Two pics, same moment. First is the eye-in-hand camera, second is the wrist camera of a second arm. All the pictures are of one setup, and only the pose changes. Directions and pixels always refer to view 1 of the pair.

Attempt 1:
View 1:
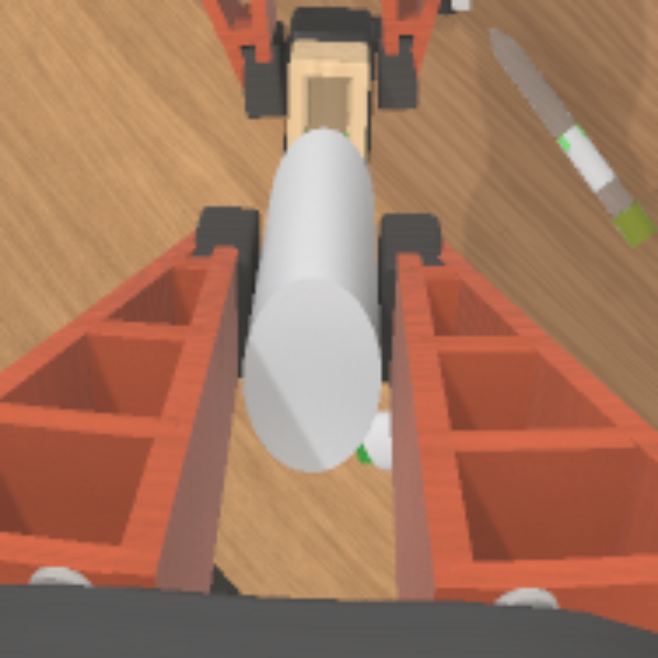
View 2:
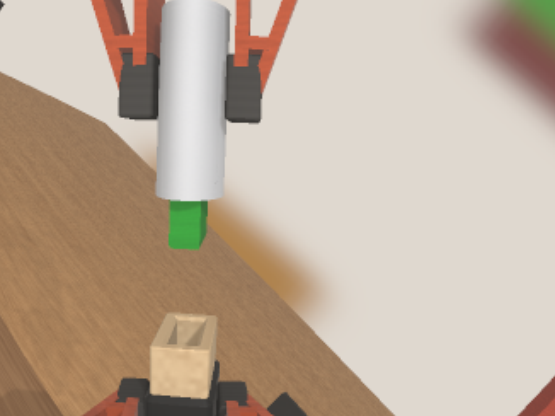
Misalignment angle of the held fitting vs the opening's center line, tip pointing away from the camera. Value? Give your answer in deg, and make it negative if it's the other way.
0
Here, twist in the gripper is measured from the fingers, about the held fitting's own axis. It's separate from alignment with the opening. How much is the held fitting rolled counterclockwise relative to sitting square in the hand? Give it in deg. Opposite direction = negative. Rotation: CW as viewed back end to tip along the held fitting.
0
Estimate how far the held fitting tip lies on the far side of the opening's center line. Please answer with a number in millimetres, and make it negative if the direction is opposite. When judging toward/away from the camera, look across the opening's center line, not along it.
0
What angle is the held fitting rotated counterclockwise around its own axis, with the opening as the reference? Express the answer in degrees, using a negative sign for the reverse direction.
0
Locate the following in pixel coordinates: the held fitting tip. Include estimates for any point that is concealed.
(323, 181)
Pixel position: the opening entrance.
(327, 128)
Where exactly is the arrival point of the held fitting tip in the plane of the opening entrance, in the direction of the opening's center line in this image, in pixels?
(327, 128)
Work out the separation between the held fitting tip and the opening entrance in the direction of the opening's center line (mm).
26

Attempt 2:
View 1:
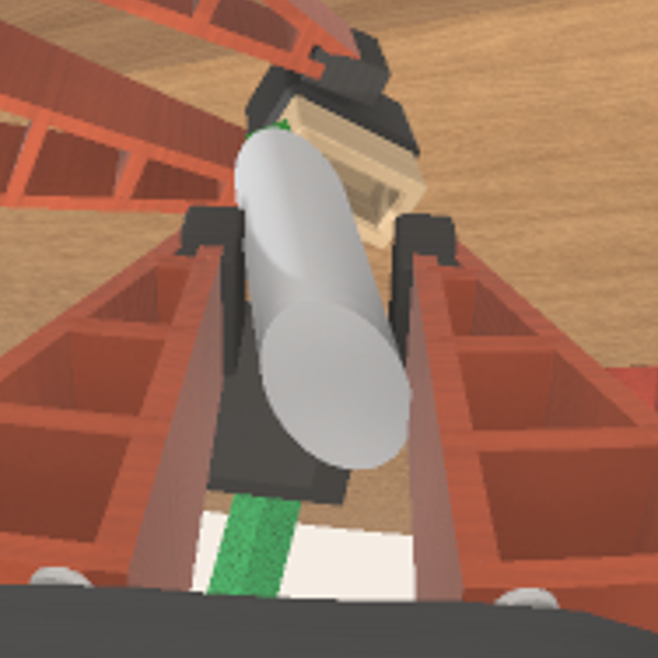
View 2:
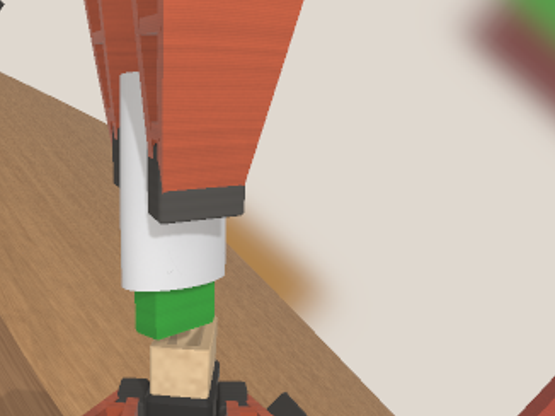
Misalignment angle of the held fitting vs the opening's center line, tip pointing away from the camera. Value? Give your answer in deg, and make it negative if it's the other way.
0
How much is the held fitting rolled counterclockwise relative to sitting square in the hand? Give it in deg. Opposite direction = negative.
22
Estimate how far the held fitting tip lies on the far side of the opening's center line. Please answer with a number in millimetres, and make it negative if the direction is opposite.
-10
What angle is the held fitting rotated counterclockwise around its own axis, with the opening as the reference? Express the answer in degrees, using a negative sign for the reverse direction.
-38
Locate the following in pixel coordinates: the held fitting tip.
(286, 171)
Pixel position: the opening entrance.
(344, 190)
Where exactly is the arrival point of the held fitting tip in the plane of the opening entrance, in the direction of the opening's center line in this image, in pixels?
(284, 156)
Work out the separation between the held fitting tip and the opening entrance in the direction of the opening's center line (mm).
6
